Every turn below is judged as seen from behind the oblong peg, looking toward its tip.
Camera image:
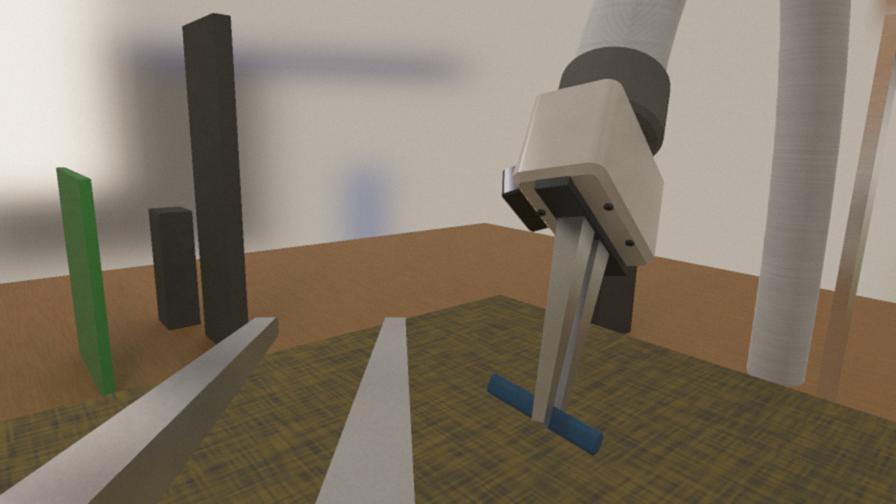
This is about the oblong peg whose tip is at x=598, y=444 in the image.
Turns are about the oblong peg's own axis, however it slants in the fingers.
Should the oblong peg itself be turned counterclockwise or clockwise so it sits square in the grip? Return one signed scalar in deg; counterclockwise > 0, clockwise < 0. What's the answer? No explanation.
18

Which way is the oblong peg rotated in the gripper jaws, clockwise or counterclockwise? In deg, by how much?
clockwise, 18 deg
